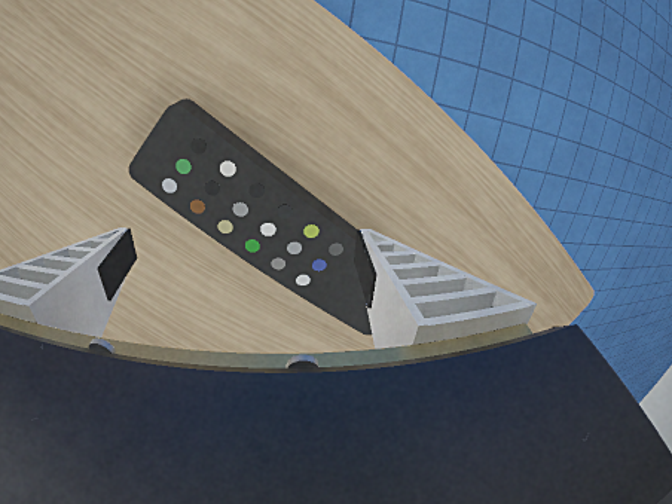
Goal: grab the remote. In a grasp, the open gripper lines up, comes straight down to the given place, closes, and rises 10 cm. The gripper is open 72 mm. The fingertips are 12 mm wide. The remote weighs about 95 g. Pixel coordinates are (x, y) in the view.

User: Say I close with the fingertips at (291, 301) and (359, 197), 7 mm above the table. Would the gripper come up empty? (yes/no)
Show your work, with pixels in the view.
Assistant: Way in: clear.
The fingers overlap it by 10 mm from their tips.
Width at the pads: 46 mm
Once gripped, the pads press on it about 10° from head-on.
Weight: about 95 g
Center of mass: (287, 234), 22 mm horizontally from the middle of where it's gripped
The pads can hold that.
Answer: no
